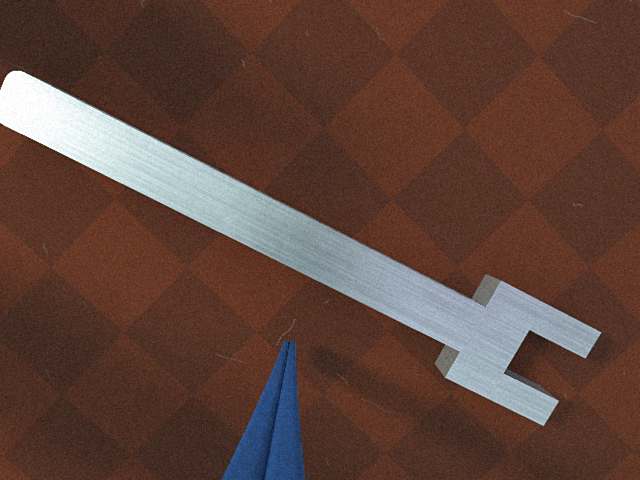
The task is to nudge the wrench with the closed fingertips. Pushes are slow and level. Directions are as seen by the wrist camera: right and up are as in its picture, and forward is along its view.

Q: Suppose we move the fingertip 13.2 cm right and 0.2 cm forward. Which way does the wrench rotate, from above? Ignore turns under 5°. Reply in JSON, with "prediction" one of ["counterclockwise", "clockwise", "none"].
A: {"prediction": "counterclockwise"}

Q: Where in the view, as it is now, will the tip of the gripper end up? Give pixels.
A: [594, 348]

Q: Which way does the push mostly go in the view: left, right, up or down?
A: right

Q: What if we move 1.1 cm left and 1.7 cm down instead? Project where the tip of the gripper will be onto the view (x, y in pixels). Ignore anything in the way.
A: [263, 389]

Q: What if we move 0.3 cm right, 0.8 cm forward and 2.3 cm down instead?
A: [298, 394]
